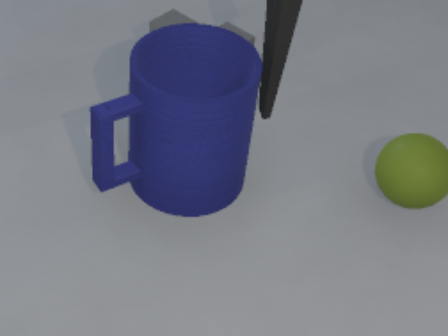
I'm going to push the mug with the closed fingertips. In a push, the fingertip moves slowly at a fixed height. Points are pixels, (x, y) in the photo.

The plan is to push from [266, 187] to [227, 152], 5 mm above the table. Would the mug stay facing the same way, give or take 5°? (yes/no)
no
